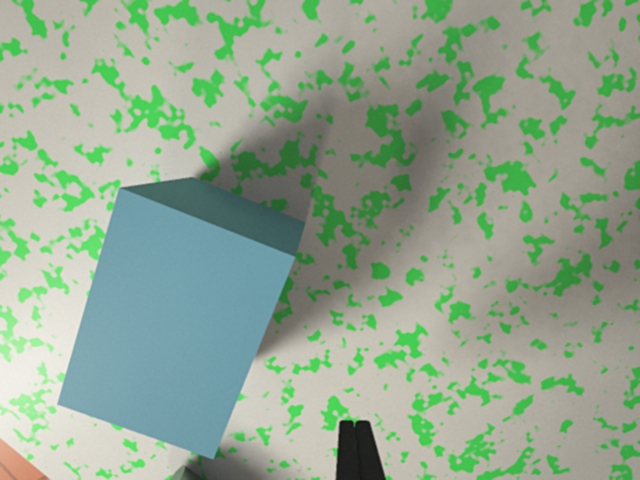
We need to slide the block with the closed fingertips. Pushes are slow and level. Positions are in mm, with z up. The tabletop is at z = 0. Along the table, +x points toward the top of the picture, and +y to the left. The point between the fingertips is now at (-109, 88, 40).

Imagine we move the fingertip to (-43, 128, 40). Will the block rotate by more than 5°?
Yes.
